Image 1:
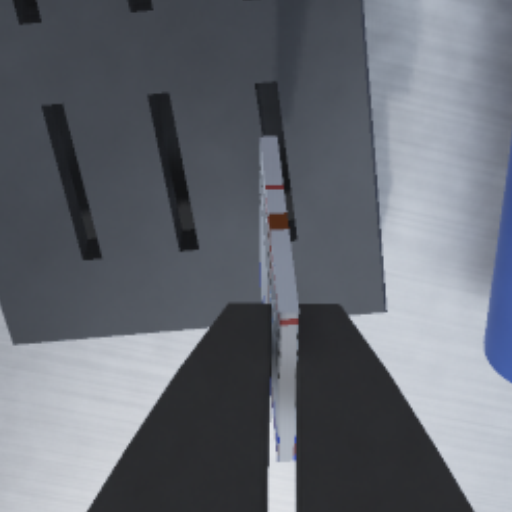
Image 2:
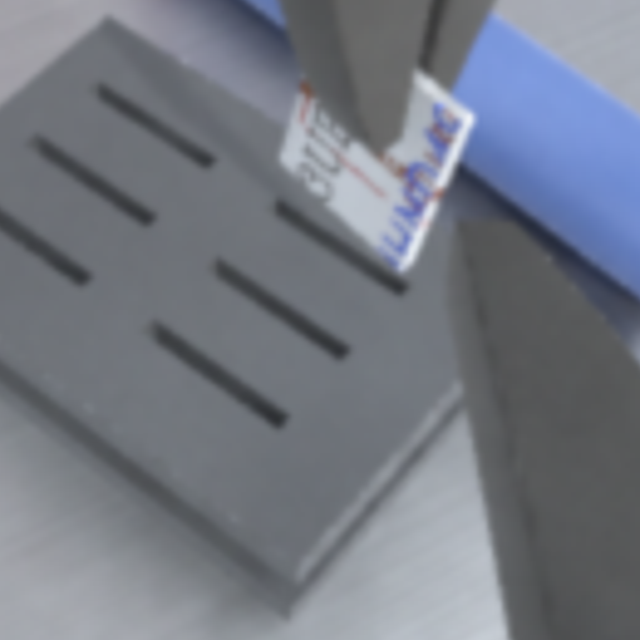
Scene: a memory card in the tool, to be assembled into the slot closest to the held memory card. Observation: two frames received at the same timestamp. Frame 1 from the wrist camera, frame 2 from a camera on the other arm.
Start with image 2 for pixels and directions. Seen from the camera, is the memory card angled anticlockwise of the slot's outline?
No
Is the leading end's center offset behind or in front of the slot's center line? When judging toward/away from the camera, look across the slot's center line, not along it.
In front
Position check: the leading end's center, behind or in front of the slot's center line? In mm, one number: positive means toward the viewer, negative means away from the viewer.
1.5
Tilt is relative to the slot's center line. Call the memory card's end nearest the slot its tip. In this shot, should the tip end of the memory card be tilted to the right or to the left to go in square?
It should be tilted to the right.
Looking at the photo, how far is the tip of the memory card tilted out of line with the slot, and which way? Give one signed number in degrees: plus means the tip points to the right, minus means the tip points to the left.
-7°
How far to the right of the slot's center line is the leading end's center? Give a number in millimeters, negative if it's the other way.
0.2
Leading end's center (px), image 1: (268, 213)
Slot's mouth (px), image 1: (277, 165)
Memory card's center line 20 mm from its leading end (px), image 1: (279, 318)
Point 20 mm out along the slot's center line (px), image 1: (275, 249)
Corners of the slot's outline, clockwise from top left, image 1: (254, 83), (276, 81), (297, 240), (277, 242)
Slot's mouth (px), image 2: (337, 246)
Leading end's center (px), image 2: (343, 212)
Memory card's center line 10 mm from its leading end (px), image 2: (359, 168)
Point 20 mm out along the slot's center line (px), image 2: (349, 161)
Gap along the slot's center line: 10.3 mm
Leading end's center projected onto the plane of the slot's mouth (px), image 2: (337, 254)
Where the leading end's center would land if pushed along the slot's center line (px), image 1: (269, 172)
